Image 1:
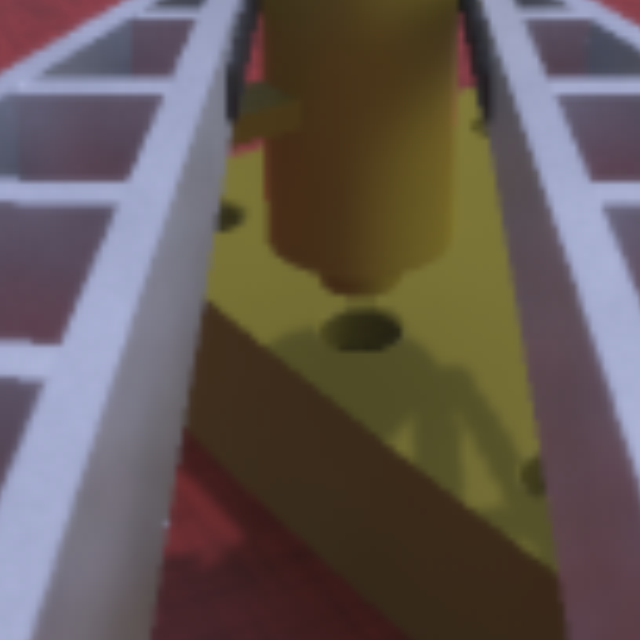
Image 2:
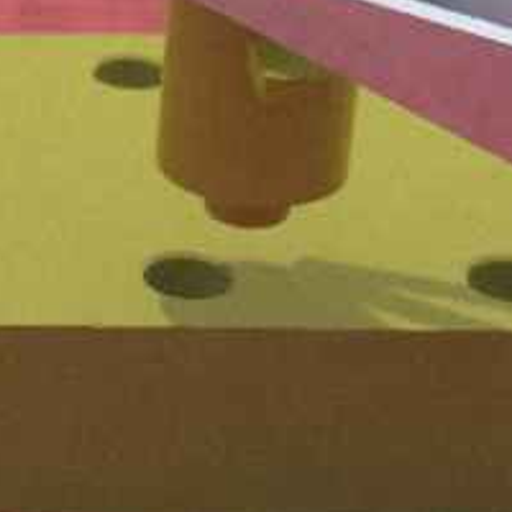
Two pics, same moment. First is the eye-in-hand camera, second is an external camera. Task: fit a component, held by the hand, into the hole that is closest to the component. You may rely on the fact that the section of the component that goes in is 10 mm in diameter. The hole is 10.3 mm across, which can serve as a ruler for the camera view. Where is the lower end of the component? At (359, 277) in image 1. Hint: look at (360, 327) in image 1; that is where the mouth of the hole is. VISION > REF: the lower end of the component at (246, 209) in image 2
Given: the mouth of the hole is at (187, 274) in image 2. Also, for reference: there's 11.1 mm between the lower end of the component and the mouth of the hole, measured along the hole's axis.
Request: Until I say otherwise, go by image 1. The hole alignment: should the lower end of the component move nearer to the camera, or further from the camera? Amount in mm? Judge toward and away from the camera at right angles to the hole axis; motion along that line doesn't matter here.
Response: Further, 6.6 mm

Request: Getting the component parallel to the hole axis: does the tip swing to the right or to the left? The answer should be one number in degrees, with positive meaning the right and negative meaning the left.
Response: 0

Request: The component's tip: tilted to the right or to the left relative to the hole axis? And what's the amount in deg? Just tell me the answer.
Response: 0 deg
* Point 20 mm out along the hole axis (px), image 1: (360, 185)
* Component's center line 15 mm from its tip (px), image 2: (258, 92)
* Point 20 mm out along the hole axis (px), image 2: (201, 124)
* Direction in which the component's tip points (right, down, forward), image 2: [0.03, 0.89, 0.46]
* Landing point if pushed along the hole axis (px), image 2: (237, 292)
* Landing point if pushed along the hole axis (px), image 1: (359, 356)
